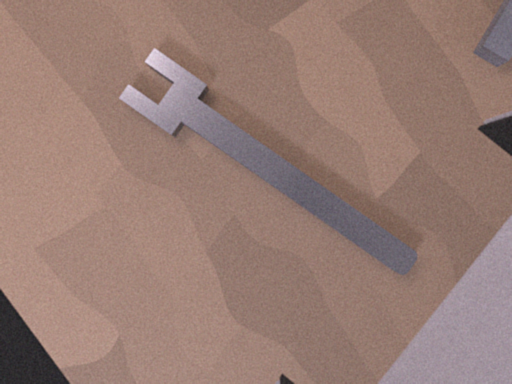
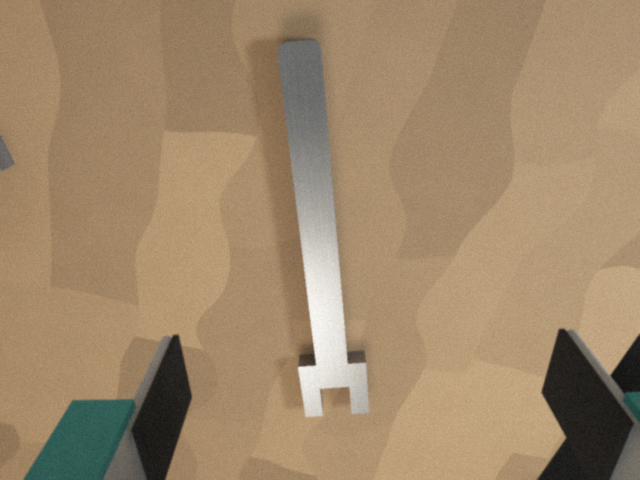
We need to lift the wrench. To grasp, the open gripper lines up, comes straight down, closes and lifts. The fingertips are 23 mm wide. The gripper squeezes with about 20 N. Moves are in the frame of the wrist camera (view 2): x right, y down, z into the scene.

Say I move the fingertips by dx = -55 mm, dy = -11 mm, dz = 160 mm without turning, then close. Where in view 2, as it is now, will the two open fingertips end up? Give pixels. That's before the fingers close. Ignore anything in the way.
(172, 277) and (329, 274)

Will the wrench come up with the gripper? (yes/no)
no

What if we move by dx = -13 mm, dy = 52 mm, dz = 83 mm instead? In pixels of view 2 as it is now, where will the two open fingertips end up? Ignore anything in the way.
(210, 431) and (426, 428)

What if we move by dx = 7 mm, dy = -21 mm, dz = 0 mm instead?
(210, 287) and (573, 281)

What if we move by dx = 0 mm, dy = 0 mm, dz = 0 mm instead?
(185, 366) and (548, 361)

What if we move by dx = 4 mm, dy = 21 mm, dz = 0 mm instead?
(200, 444) and (563, 439)
